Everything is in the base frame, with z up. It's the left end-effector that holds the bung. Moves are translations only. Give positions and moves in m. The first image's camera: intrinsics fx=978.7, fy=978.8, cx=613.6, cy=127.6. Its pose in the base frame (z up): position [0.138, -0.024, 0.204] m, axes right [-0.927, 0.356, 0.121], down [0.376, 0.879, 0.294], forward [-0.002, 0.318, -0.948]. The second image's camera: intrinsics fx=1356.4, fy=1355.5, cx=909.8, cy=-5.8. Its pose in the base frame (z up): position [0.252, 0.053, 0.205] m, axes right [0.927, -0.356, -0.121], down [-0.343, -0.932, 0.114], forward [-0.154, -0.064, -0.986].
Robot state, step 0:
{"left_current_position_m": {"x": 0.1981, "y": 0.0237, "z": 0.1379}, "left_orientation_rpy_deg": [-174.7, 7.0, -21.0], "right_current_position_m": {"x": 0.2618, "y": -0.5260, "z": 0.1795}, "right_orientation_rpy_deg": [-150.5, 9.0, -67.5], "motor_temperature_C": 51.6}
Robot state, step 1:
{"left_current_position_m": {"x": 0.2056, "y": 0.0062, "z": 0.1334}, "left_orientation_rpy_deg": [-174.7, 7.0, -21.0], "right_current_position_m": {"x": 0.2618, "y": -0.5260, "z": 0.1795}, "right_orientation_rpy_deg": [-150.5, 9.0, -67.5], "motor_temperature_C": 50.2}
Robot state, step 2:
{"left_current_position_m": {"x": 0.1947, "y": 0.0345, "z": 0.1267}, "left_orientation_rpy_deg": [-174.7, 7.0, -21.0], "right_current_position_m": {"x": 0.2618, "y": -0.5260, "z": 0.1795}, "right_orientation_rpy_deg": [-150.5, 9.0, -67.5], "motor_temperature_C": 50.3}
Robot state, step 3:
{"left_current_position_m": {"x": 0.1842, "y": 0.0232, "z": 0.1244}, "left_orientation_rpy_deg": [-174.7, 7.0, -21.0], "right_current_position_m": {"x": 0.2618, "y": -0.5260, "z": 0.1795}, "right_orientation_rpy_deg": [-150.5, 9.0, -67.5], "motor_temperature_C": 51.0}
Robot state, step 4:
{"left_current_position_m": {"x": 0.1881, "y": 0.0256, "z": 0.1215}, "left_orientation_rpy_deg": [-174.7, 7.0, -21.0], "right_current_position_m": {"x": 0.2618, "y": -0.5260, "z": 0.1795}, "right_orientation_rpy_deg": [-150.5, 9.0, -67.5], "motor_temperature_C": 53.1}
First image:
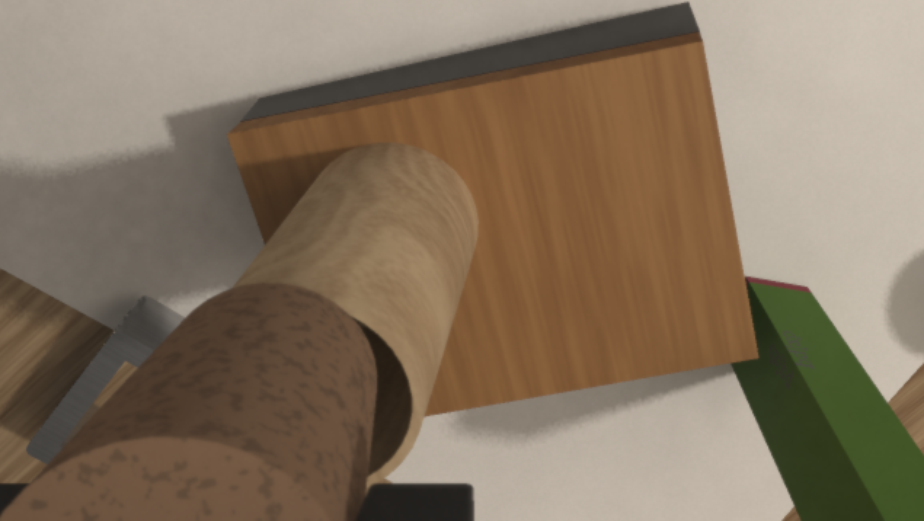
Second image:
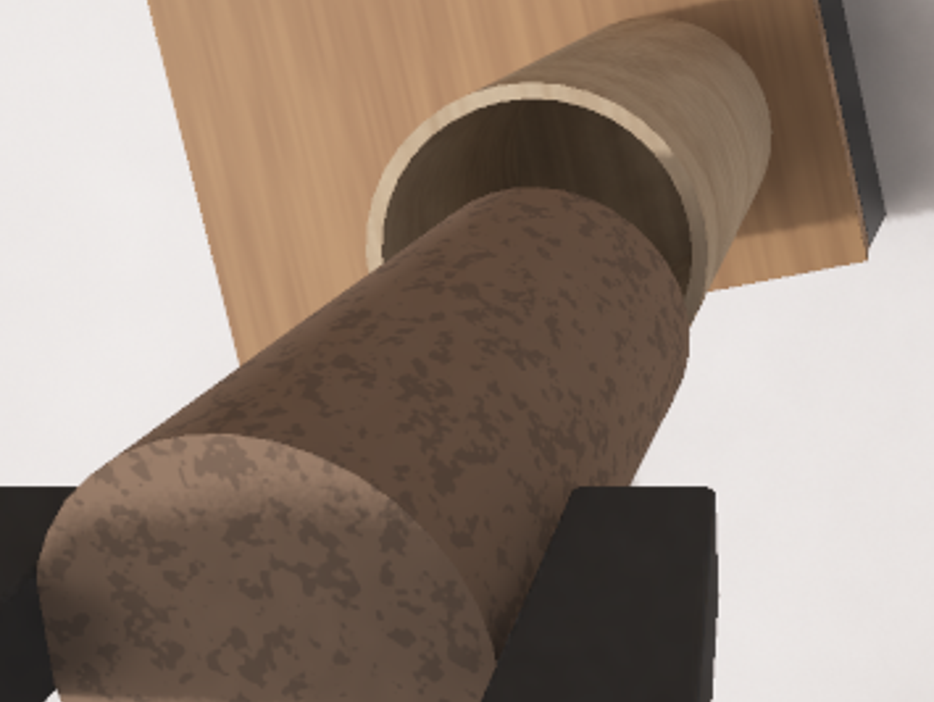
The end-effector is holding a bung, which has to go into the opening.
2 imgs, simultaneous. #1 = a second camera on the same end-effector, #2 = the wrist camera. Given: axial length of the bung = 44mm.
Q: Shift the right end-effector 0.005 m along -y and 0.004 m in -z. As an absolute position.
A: {"x": 0.2618, "y": -0.5310, "z": 0.1755}
